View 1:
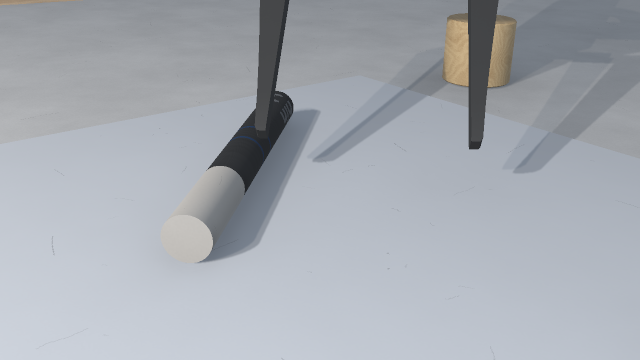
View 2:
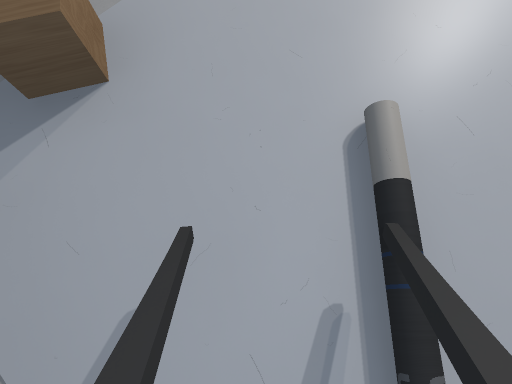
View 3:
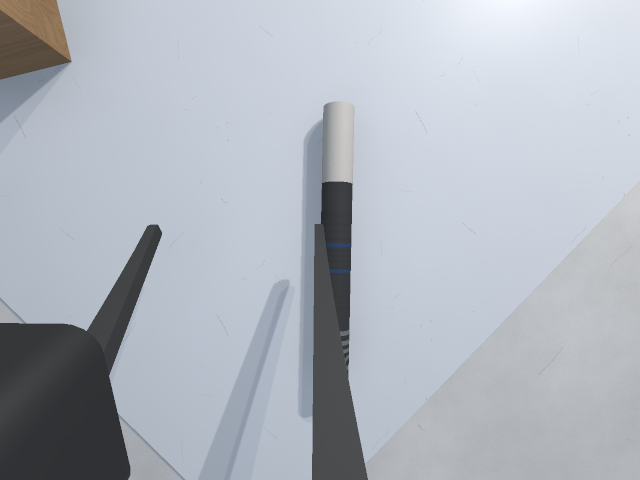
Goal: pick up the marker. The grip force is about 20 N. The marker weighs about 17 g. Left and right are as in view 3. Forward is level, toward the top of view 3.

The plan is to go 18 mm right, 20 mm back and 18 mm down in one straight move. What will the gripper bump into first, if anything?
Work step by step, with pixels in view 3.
Path of the gripper's tip: (237, 228) to (278, 266)
Height above the table: 20 mm to 2 mm
After 7 mm, a finger hits the marker at (329, 241).
Answer: The marker
